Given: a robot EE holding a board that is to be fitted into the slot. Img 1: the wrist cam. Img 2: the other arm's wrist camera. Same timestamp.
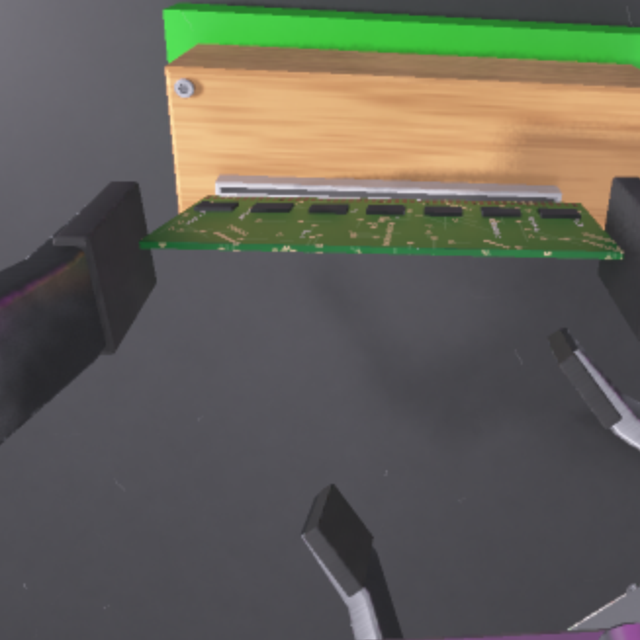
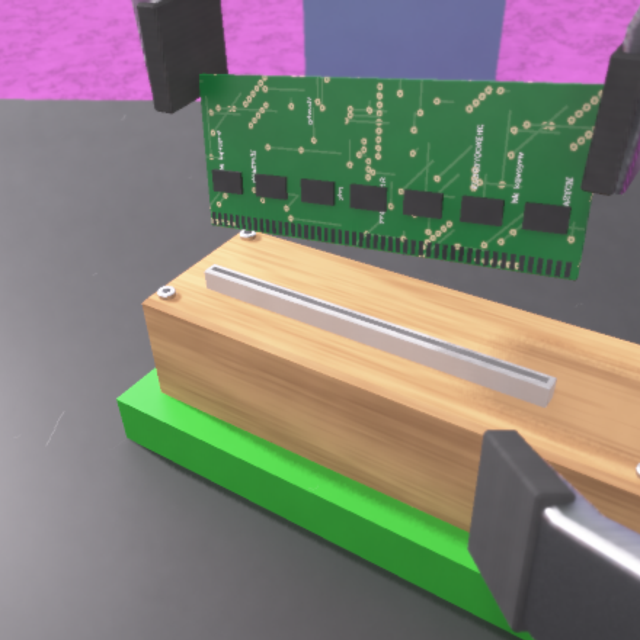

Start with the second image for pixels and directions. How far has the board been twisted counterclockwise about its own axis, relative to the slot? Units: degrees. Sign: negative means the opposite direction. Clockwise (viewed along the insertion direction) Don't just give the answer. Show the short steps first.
Across its leading end, its midline runs from (220, 225) to (564, 278)
Matched to the slot, that would run from (225, 223) to (561, 281)
So it's rolled about 3° counterclockwise
Answer: 3
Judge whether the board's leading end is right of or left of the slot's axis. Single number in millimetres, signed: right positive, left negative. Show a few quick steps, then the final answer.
Leading end at (371, 248), slot at (360, 317)
Gap along the axis ≈ 16.9 mm
Pushed straight in, it lands at (369, 305)
Its miss has a component of 8.8 px right
Scale that way ≈ 3.84 px/mm
Offset = 8.8 / 3.84 = 2.3 mm
Answer: 2.3
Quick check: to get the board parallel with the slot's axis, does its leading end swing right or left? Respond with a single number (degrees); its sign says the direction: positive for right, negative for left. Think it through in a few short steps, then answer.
Leading end at (371, 248)
30 mm back along its center line: (374, 120)
If it were straight, that would be at (374, 127)
The difference has a component of 0.7 px left
At about 4.49 px/mm, that's 0.7 / 4.49 = 0.2 mm
Its tail end leans asin(0.2 / 30) = 0° that way
Answer: 0
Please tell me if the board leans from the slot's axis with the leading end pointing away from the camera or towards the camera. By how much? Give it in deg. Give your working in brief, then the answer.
If it were straight, the board would be seen about 60° from end-on
It's seen about 72° from end-on
Its tail end leans 72 - 60 = 12° away from the camera, so its leading end points towards the camera
Answer: towards, 12°
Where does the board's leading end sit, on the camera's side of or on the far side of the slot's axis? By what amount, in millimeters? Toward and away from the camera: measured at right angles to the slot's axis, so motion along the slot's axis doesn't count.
far side, 5.4 mm
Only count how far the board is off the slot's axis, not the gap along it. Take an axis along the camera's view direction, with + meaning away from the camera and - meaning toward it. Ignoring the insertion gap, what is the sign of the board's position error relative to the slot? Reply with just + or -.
+
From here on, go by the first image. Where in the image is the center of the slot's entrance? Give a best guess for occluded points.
(391, 195)
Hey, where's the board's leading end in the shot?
(391, 201)
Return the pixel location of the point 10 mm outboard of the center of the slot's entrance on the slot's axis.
(392, 210)
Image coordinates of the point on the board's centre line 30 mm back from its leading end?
(381, 237)
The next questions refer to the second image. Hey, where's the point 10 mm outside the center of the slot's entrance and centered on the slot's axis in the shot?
(361, 284)
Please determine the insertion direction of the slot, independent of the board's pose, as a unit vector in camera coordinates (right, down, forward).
[0.07, 0.72, 0.69]
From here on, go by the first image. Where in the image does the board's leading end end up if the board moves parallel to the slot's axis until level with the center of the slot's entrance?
(390, 177)
